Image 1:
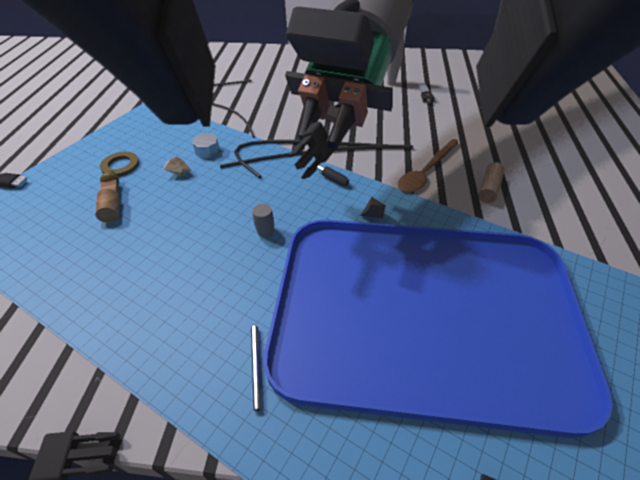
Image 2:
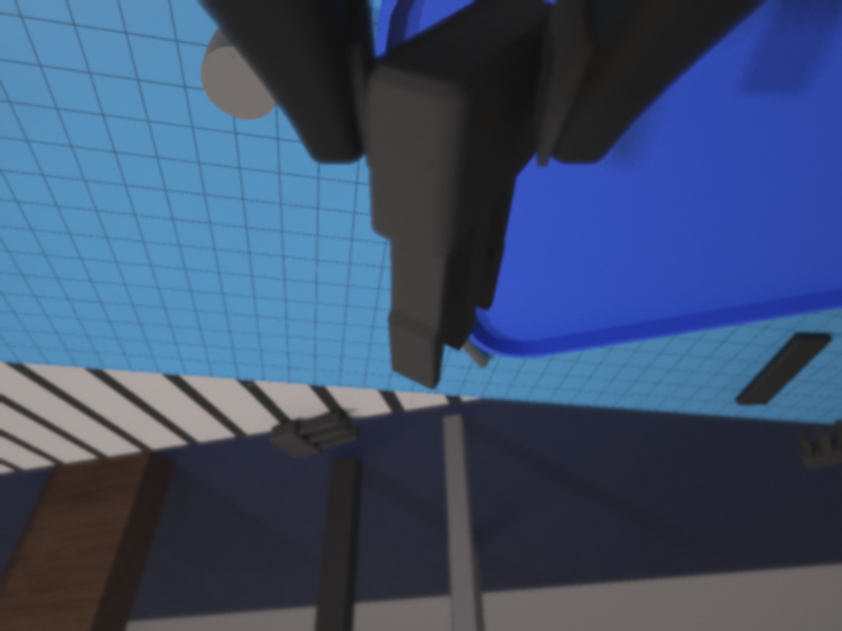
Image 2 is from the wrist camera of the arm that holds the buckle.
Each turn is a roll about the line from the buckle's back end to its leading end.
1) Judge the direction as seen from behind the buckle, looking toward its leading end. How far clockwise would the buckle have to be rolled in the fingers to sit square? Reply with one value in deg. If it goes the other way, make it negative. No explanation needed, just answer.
-30
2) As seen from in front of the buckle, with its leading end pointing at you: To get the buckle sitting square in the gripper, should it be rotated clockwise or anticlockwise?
clockwise
